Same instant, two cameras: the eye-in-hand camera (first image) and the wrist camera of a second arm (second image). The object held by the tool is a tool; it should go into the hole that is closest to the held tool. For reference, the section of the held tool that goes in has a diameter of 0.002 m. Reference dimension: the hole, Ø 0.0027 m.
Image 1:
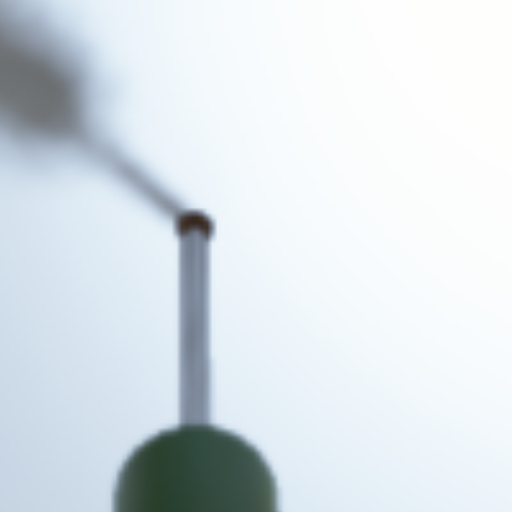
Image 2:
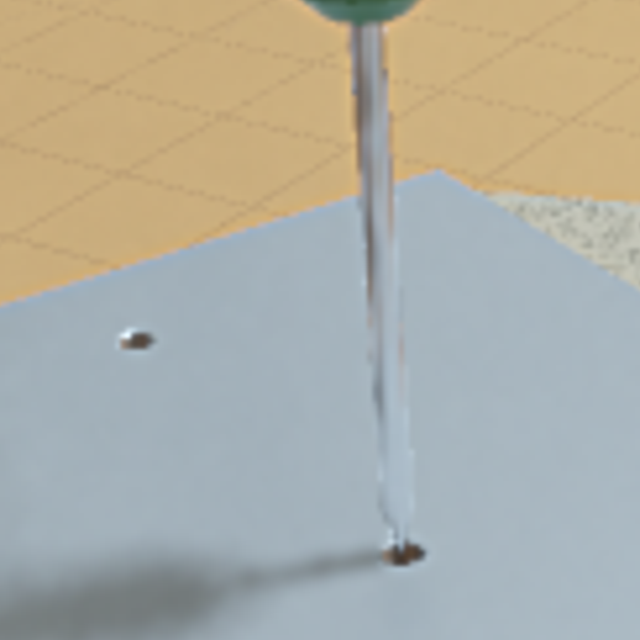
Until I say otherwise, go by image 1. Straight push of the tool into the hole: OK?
Yes. It's lined up and straight, so slide it straight in.
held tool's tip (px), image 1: [194, 228]
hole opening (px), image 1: [195, 228]
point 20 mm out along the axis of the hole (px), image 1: [195, 356]
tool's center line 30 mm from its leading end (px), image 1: [195, 433]
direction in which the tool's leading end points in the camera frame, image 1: [0.00, -0.23, 0.97]
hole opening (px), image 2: [402, 552]
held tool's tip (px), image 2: [400, 550]
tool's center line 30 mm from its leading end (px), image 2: [370, 99]
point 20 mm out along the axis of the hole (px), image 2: [383, 260]
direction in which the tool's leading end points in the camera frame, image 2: [0.02, 0.89, 0.45]
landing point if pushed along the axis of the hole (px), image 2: [400, 552]
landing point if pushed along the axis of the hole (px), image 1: [194, 227]
